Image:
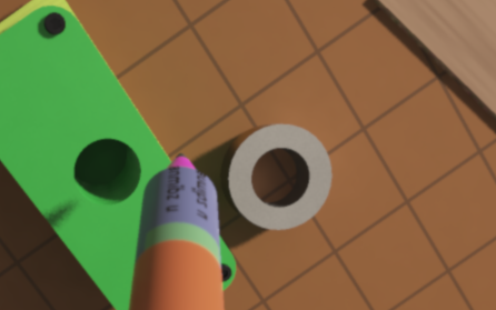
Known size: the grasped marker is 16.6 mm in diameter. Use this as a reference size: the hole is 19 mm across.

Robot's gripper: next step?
Swing the grasped marker's back end 13 degrees right and 15 degrees up in the image, pivoting on its leading end. Move the grasped marker 16.1 mm left and 7.8 mm down in the image. Then slide it straight in.
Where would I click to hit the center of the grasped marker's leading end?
(181, 156)
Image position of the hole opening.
(107, 172)
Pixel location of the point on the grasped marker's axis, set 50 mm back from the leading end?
(177, 271)
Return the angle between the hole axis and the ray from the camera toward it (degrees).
14 degrees
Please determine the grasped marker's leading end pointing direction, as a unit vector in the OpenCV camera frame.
[0.05, -0.55, 0.83]
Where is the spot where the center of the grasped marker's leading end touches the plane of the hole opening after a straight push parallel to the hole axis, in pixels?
(164, 142)
